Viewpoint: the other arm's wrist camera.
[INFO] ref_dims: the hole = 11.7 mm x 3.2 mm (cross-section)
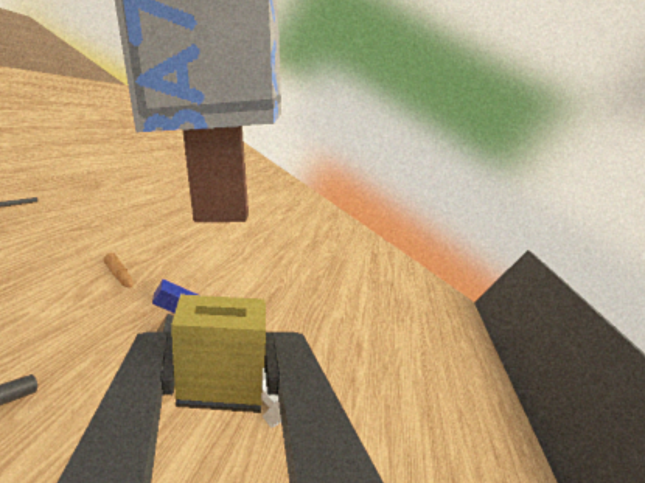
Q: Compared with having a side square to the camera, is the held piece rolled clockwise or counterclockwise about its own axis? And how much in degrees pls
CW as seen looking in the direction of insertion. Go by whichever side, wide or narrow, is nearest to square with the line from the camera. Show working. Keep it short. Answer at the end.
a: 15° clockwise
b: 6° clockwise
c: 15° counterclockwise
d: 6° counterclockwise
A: Across its tip, its midline runs from (196,220) to (246,219)
Square to the camera, that would run from (195,222) to (247,217)
So it's rolled about 15° clockwise
=> a
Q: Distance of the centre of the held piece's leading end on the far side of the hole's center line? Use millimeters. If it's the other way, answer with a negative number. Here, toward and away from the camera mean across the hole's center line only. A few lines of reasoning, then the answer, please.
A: Tip at (221,220), hole at (220,311)
Gap along the axis ≈ 21.5 mm
Pushed straight in, it lands at (220,305)
Its miss has a component of 5.4 px farther from the camera
Scale that way ≈ 2.59 px/mm
Offset = 5.4 / 2.59 = 2.1 mm
=> 2.1
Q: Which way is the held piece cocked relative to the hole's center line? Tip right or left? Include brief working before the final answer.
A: Tip at (221,220)
30 mm back along its center line: (206,70)
If it were straight, that would be at (222,69)
The difference has a component of 16.0 px left
At about 5.4 px/mm, that's 16.0 / 5.4 = 3.0 mm
Its tail end leans asin(3.0 / 30) = 6° that way, so its tip points right
=> Right
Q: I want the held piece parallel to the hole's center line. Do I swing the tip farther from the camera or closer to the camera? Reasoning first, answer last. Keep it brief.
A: If it were straight, the held piece would be seen about 66° from end-on
It's seen about 70° from end-on
Its tail end leans 70 - 66 = 4° farther from the camera, so its tip points closer to the camera
=> Farther
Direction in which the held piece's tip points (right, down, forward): [0.09, 0.94, 0.32]
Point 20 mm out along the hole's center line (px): (221,231)
